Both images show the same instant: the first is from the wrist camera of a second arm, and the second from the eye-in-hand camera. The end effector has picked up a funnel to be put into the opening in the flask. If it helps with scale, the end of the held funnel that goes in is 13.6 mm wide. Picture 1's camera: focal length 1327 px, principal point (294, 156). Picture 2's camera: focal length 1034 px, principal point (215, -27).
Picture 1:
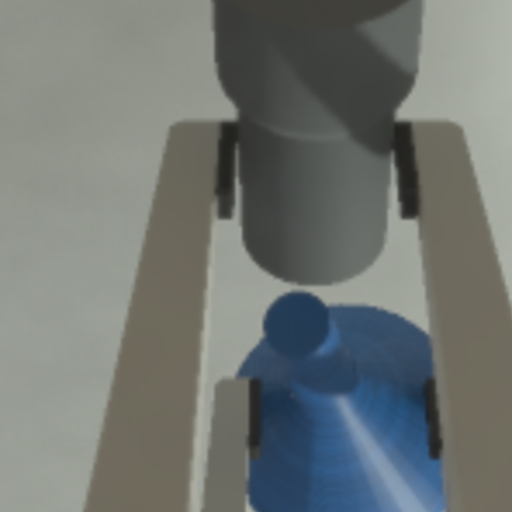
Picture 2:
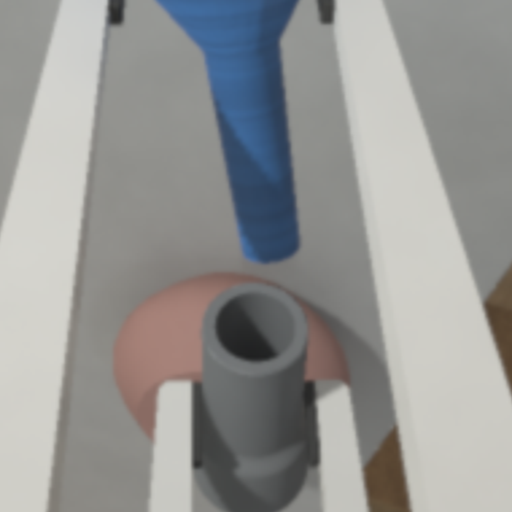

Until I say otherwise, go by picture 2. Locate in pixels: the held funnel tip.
(271, 247)
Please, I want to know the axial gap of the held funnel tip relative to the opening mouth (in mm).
23
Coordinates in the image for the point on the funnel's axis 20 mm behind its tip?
(256, 148)
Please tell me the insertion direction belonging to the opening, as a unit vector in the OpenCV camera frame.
[0.00, 0.81, 0.59]
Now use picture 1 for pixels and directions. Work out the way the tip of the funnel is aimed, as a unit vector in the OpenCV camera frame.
[-0.14, -0.40, -0.90]
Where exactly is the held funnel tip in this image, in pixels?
(296, 323)
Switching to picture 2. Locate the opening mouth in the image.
(255, 326)
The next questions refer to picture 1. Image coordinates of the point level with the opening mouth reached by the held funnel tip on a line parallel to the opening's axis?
(297, 227)
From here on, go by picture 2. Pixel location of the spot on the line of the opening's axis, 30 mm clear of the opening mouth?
(259, 224)
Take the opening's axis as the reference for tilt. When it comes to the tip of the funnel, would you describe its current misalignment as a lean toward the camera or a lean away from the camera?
Toward
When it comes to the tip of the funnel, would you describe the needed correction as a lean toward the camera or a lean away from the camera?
Away
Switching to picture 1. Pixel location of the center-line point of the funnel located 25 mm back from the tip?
(316, 364)
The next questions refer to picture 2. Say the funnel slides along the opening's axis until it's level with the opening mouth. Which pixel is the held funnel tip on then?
(267, 323)
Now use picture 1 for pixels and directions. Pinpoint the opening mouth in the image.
(313, 230)
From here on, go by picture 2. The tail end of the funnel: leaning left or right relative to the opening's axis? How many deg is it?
10° left
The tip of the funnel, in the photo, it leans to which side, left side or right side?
right
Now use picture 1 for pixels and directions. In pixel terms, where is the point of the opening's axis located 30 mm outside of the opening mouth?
(311, 353)
